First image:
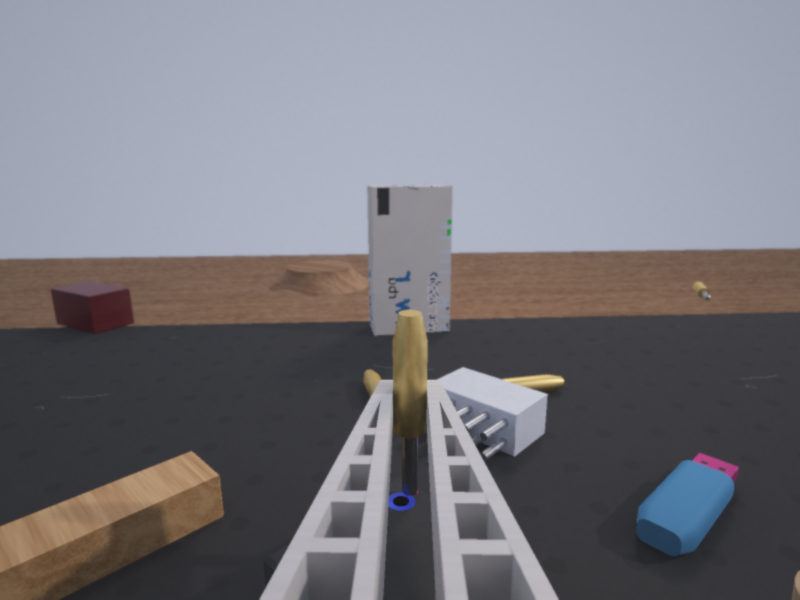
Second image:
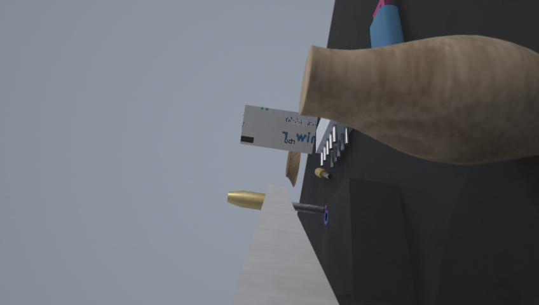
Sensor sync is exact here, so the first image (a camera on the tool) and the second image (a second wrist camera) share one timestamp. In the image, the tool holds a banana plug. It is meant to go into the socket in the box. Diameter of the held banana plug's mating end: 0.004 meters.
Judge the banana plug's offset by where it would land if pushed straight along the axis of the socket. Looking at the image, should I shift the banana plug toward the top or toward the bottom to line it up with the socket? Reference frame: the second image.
Shift it toward the bottom of the image.

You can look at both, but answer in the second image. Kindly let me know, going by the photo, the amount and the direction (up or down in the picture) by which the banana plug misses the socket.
Up, 3 mm
